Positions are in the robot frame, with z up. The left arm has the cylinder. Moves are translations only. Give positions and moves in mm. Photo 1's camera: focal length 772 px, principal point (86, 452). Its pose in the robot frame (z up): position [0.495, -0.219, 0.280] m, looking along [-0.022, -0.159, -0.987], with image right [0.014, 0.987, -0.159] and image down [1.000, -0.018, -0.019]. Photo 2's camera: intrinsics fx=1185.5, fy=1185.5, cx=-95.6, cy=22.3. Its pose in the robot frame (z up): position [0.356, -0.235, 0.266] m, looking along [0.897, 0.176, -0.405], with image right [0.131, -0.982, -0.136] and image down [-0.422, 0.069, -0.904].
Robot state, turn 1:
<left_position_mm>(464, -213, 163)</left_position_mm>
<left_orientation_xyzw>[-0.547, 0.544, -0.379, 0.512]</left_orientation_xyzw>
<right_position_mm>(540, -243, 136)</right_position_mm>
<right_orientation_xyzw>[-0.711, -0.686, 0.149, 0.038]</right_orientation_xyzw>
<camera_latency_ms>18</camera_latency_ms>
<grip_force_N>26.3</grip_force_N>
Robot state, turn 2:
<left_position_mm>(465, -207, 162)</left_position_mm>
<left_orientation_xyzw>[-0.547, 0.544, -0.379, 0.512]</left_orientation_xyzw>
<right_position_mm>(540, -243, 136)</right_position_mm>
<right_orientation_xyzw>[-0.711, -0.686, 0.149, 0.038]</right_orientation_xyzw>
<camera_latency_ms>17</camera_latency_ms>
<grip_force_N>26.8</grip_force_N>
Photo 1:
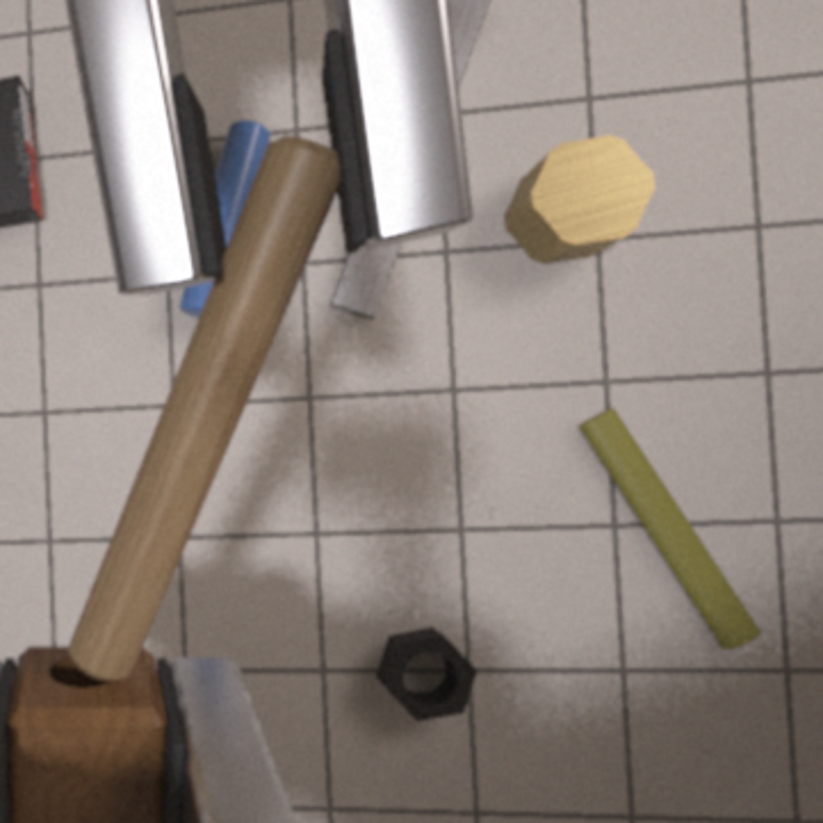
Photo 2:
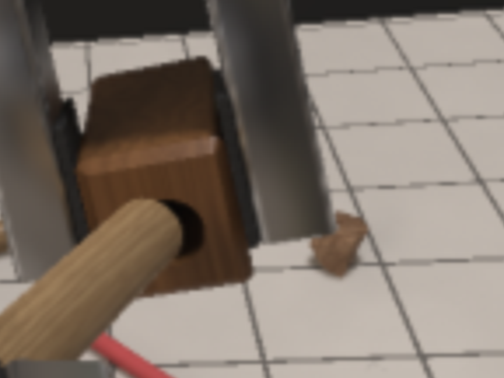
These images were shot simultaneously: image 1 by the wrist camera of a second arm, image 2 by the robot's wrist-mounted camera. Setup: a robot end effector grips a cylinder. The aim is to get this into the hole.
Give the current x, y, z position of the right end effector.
(540, -243, 136)

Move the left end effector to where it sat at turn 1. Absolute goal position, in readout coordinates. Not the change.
(464, -213, 163)
